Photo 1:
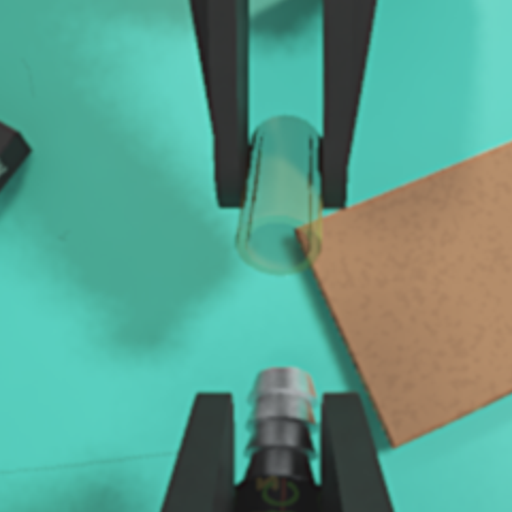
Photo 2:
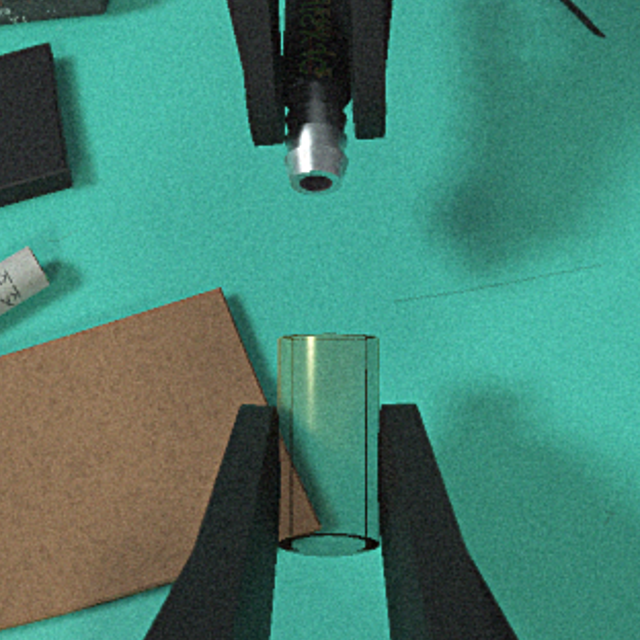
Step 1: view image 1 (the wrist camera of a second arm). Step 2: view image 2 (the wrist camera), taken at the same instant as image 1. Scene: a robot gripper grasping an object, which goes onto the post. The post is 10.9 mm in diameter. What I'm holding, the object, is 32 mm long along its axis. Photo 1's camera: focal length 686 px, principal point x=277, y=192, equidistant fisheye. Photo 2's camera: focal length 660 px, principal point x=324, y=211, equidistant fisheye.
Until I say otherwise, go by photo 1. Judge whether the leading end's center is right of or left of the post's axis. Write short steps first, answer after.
Leading end at x=278, y=246, post at x=283, y=378
Gap along the axis ≈ 25.7 mm
Pushed straight on, it lands at x=271, y=381
Its miss has a component of 11.7 px left
Scale that way ≈ 6.46 px/mm
Offset = 11.7 / 6.46 = 1.8 mm
Answer: Left

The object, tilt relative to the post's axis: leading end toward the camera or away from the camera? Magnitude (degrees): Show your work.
Leading end at x=278, y=246
30 mm back along its center line: x=285, y=149
If it were straight, that would be at x=284, y=125
The difference has a component of 21.2 px away from the camera
At about 3.36 px/mm, that's 21.2 / 3.36 = 6.3 mm
Its rear end leans asin(6.3 / 30) = 12° that way, so its leading end points toward the camera
Answer: 12° toward

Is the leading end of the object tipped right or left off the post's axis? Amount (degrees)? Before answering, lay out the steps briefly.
Leading end at x=278, y=246
30 mm back along its center line: x=285, y=149
If it were straight, that would be at x=284, y=125
The difference has a component of 2.7 px right
At about 4.83 px/mm, that's 2.7 / 4.83 = 0.6 mm
Its rear end leans asin(0.6 / 30) = 1° that way, so its leading end points left
Answer: 1° left
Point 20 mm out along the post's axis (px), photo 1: x=287, y=270
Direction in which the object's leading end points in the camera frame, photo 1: [-0.05, 0.62, -0.78]
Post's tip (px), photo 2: x=316, y=183
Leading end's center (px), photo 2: x=328, y=337
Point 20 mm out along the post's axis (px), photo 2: x=316, y=298
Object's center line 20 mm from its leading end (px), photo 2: x=328, y=469
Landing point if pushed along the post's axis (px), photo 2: x=327, y=187
